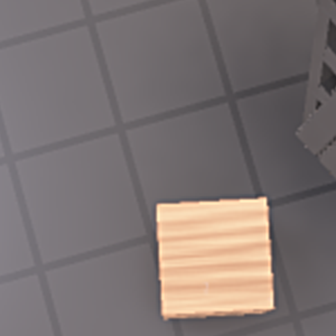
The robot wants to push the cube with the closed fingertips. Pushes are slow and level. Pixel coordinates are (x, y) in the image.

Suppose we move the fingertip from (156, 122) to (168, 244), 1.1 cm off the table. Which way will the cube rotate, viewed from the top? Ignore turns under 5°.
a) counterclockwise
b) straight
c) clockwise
a

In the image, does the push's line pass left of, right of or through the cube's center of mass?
Left of it

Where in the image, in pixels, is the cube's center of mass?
(212, 261)

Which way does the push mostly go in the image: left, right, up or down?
down
